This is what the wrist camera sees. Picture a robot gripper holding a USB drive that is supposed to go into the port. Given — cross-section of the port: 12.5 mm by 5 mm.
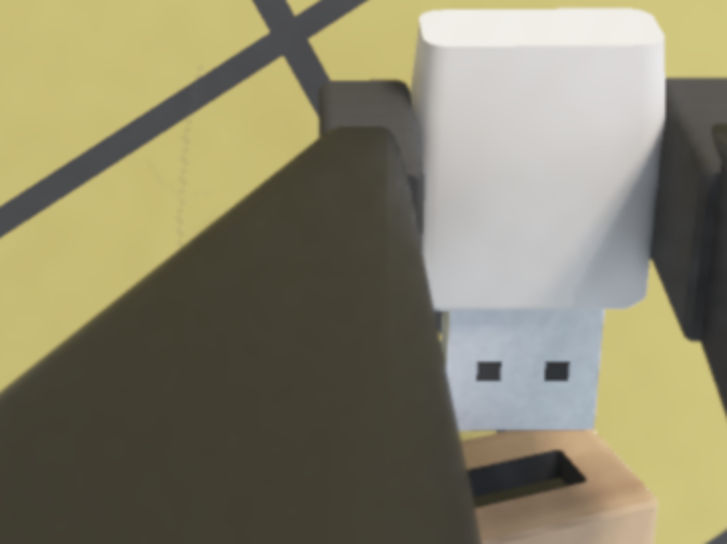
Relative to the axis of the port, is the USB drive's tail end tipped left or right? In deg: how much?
0 degrees

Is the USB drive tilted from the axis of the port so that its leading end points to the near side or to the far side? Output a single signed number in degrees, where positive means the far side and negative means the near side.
0

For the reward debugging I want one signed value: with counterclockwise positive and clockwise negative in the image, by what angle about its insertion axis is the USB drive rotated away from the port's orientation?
-20°

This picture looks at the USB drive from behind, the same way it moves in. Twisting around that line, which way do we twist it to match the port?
Counterclockwise.

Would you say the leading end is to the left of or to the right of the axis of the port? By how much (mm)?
0.4 mm right

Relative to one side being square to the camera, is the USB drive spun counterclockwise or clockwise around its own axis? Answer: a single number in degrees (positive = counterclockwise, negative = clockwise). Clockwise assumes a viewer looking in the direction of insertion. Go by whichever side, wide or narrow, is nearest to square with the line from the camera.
9
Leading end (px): [515, 416]
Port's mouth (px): [507, 480]
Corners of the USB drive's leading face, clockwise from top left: [438, 401], [585, 400], [594, 431], [443, 432]
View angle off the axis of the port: 54 degrees
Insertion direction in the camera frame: [0.01, 0.90, 0.44]
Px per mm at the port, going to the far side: 7.2
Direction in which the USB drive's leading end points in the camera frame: [0.01, 0.90, 0.44]
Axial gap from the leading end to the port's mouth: 6.2 mm
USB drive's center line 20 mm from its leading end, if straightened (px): [529, 193]
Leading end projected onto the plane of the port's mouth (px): [511, 478]
